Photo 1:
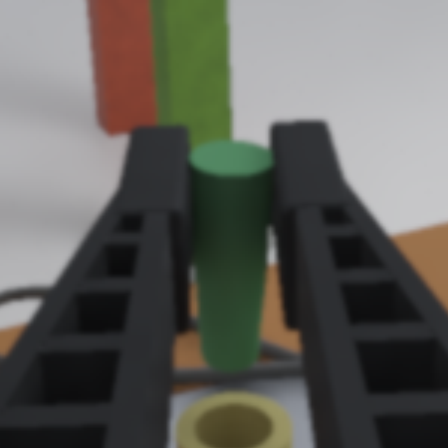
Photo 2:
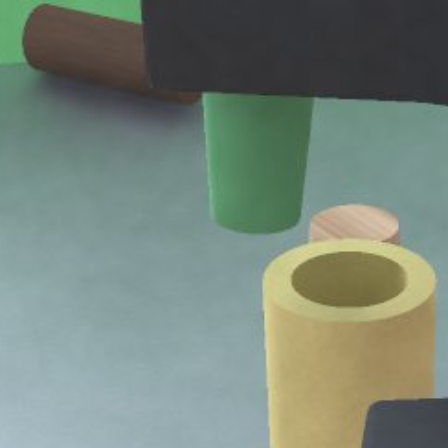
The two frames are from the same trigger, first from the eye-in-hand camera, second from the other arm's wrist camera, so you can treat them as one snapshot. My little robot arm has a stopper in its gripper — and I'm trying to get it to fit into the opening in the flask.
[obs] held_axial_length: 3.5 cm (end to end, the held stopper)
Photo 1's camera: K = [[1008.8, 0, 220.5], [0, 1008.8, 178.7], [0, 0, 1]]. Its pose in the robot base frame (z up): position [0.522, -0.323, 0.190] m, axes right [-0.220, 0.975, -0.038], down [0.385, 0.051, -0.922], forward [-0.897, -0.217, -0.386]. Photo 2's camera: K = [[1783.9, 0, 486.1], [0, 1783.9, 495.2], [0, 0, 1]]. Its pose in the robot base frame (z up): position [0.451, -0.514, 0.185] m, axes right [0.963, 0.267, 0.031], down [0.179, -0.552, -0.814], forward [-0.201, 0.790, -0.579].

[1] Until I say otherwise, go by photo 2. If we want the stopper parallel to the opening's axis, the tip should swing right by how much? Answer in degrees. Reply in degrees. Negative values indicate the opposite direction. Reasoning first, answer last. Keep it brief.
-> Tip at (255, 215)
10 mm back along its center line: (257, 124)
If it were straight, that would be at (251, 126)
The difference has a component of 6.3 px right
At about 9.89 px/mm, that's 6.3 / 9.89 = 0.6 mm
Its upper end leans asin(0.6 / 10) = 3° that way, so its tip points left
=> 3
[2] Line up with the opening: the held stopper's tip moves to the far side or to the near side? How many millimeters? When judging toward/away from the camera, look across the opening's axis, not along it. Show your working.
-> Photo 2: tip at (255, 215), opening at (349, 278)
Photo 1: tip at (229, 354), opening at (233, 427)
Let g be the gap along the axis, d the offset away from photo 2's camera, and s the offset to the right in photo 2
s ≈ -9.7 mm
In photo 2 it looks 6.7 mm out along the axis: 0.88 g + 0.48 d + 0.01 s = 6.7
In photo 1 it looks -0.2 mm across the axis (right is positive): 0.99 d + 0.13 s = -0.2
Solving: g = 7.1 mm, d = 1.1 mm
=> 1.1 mm to the near side
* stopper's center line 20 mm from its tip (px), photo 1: (231, 247)
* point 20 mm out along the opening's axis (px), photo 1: (229, 316)
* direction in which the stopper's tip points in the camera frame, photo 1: [-0.01, 0.90, 0.44]
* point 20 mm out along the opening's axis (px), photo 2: (346, 103)
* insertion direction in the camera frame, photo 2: [-0.03, 0.81, 0.58]
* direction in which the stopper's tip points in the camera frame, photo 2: [-0.09, 0.84, 0.54]
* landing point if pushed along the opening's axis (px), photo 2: (258, 275)
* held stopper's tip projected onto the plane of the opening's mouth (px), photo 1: (231, 391)
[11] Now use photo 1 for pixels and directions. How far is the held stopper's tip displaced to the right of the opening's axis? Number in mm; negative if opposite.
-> -0.2
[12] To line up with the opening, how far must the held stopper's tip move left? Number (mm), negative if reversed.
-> -0.2
